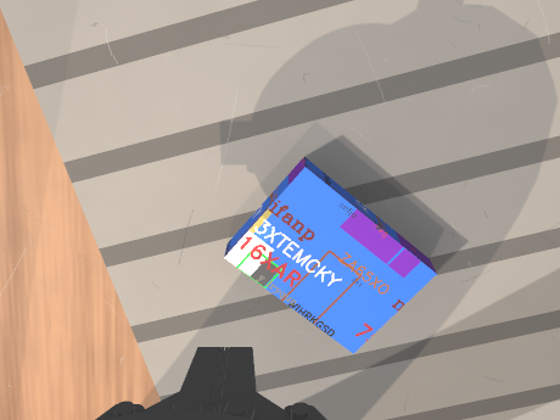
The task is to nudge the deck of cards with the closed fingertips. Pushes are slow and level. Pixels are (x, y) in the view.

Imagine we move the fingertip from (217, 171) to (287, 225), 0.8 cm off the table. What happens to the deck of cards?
It slides along with almost no turn.
